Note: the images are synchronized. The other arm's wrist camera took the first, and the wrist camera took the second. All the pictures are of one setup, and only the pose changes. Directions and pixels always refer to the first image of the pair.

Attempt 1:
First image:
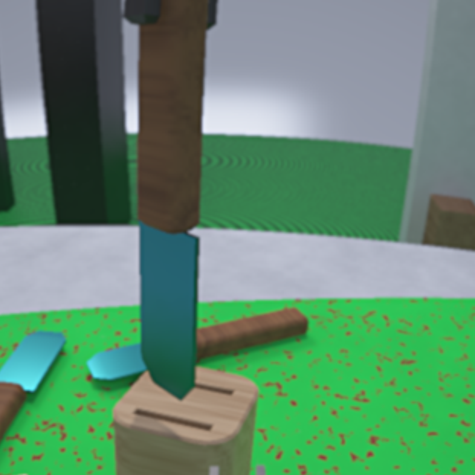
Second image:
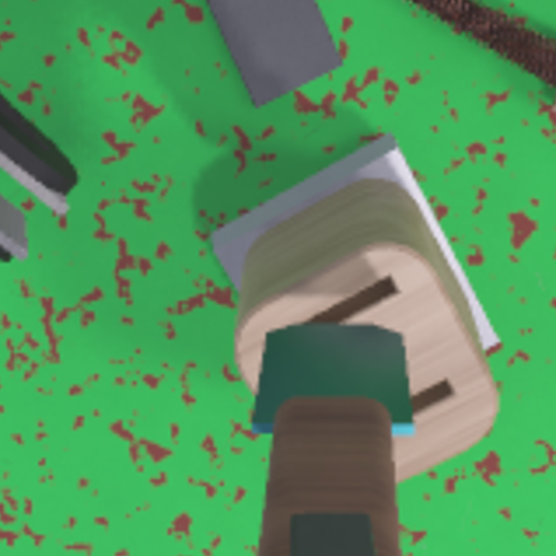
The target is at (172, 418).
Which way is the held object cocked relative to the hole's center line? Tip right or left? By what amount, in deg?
1° right
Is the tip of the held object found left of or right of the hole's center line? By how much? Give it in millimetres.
2 mm left
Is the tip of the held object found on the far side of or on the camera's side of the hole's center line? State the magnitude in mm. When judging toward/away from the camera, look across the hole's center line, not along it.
1 mm to the camera's side
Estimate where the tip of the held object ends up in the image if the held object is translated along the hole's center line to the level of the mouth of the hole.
(166, 420)
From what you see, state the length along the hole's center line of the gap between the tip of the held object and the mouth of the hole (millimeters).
12

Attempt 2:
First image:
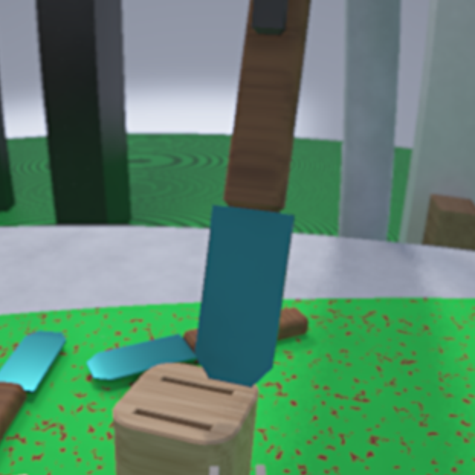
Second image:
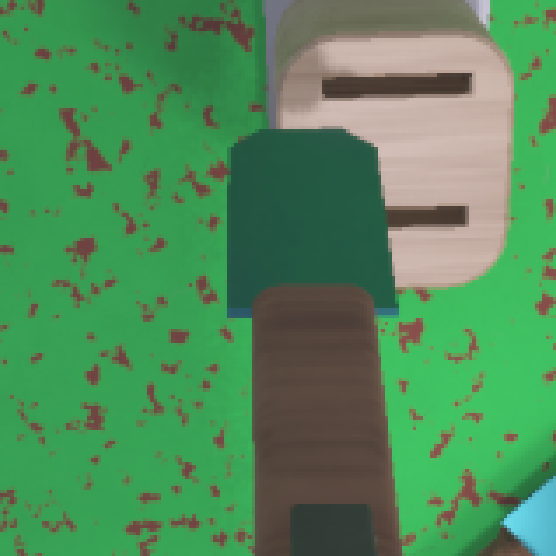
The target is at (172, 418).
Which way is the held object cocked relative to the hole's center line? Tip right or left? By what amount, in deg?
4° left
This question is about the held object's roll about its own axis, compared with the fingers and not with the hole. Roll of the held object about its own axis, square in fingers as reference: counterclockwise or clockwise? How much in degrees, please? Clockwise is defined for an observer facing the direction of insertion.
0°
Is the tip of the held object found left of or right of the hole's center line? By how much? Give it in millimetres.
20 mm right
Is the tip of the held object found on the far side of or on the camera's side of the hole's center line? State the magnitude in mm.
2 mm to the camera's side
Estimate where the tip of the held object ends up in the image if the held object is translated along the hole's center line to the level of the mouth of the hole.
(227, 424)
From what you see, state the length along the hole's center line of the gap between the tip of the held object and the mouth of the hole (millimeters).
17

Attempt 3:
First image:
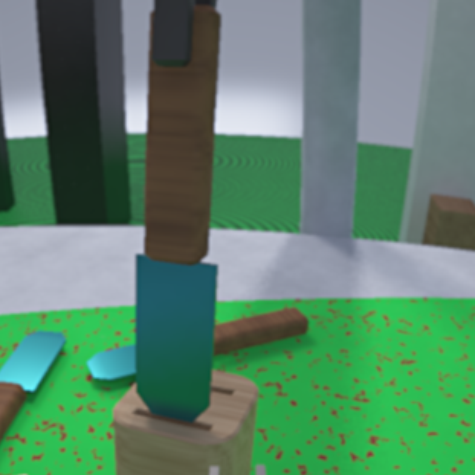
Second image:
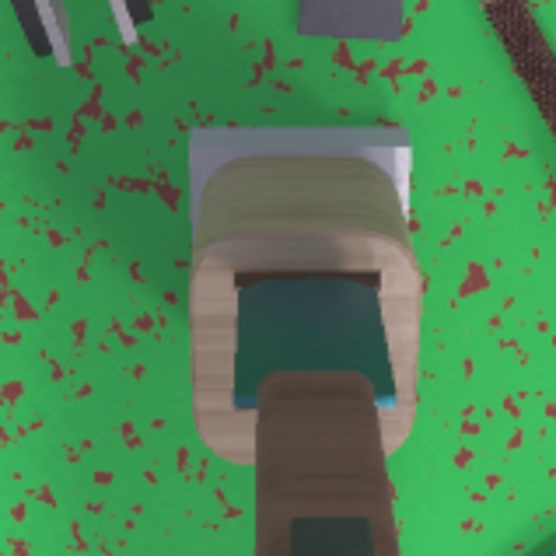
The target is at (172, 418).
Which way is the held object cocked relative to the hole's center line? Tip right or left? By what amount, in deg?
0°
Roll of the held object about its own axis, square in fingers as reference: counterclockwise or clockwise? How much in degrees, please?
0°
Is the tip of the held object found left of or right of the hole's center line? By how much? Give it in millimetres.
0 mm
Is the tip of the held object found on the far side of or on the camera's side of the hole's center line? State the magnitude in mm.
0 mm
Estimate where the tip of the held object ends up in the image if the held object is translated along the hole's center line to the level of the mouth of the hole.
(172, 418)
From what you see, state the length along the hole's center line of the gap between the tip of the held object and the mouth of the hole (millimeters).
0

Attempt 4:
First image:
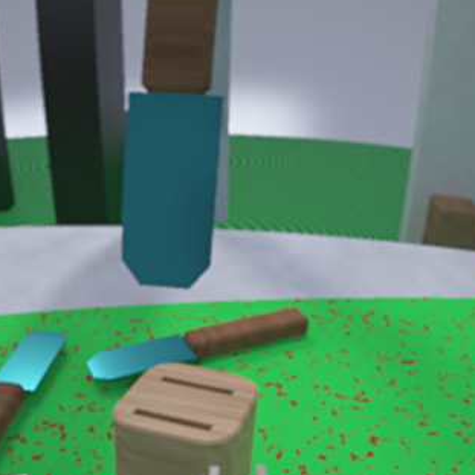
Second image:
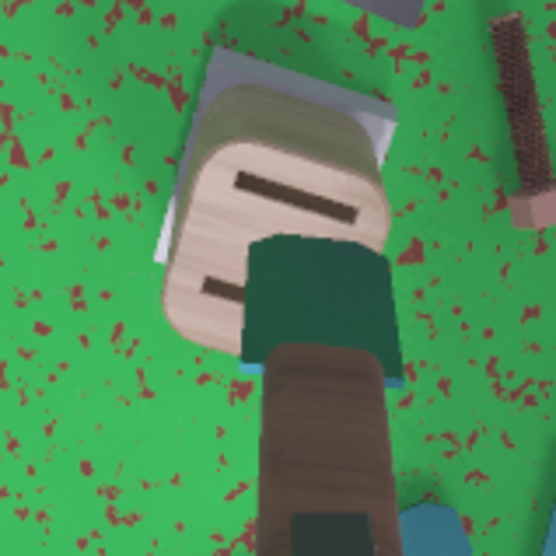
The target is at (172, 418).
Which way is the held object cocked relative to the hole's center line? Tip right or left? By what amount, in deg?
2° left
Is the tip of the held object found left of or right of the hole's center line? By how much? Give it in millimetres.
3 mm left
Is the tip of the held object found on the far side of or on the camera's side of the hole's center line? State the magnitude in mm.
7 mm to the camera's side
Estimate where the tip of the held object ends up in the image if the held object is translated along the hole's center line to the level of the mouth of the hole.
(162, 429)
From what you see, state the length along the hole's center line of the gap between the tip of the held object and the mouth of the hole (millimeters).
53
